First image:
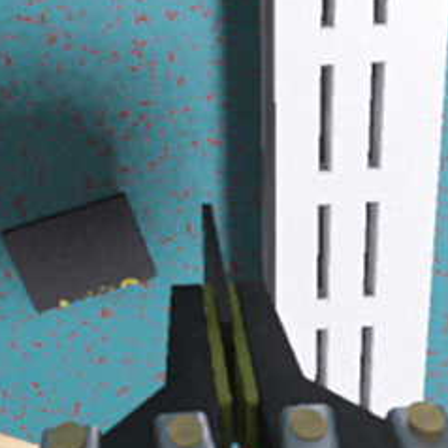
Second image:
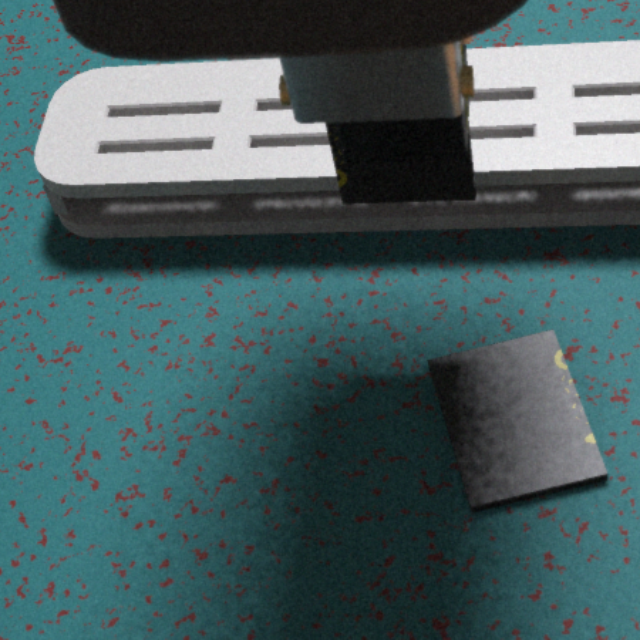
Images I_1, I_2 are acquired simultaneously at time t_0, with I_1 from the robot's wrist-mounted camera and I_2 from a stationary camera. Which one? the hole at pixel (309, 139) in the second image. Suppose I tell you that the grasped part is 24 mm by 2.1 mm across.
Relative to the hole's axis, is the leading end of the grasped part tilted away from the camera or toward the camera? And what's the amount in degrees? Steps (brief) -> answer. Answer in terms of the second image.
Leading end at (409, 198)
10 mm back along its center line: (403, 160)
If it were straight, that would be at (403, 160)
The difference has a component of 0.0 px toward the camera
At about 4.17 px/mm, that's 0.0 / 4.17 = 0.0 mm
Its rear end leans asin(0.0 / 10) = 0° that way
Final answer: 0 deg
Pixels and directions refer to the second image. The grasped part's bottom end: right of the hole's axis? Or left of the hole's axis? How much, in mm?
right, 16.4 mm
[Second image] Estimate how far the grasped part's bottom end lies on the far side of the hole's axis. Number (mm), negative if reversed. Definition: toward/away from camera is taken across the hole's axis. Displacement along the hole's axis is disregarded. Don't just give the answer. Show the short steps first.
The second image: leading end at (409, 198), hole at (309, 139)
The first image: leading end at (207, 255), hole at (325, 120)
Let g be the gap along the axis, d the offset away from the second image's camera, and s the offset to the right in the second image
s ≈ 16.4 mm
In the second image it looks -14.4 mm out along the axis: 0.71 g + 0.71 d - 0.03 s = -14.4
In the first image it looks -34.0 mm across the axis (right is positive): 0.96 d - 0.27 s = -34.0
Solving: g = 11.2 mm, d = -30.8 mm
Final answer: -30.8
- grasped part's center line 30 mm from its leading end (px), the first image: (227, 374)
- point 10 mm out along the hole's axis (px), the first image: (339, 143)
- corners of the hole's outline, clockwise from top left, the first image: (320, 65), (332, 65), (330, 172), (318, 172)
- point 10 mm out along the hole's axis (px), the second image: (301, 103)
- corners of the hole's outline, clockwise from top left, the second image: (250, 137), (369, 132), (368, 141), (249, 146)
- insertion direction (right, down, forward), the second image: [0.16, 0.64, 0.75]
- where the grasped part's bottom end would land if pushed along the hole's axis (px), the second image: (415, 237)
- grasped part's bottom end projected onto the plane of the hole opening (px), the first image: (202, 222)
